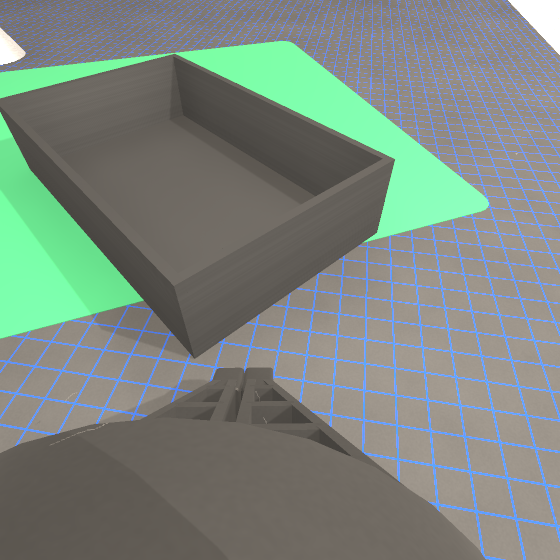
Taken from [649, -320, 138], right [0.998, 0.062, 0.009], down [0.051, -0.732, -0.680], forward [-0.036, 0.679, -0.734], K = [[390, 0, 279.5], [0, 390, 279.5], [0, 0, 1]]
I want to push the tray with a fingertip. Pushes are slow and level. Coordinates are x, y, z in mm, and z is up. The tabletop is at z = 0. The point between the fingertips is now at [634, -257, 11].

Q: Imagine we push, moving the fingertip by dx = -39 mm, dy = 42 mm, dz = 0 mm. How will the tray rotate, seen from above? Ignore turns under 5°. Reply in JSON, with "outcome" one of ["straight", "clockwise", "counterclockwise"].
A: {"outcome": "clockwise"}
